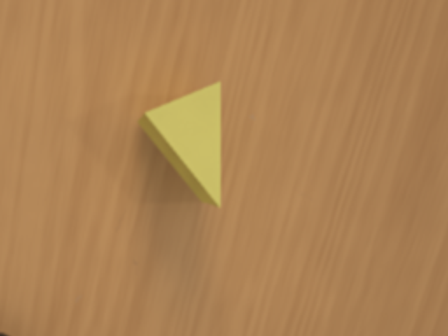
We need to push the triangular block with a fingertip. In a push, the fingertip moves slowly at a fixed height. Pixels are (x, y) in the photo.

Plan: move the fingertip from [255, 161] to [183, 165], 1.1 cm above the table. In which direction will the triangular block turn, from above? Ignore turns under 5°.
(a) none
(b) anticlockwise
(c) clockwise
c
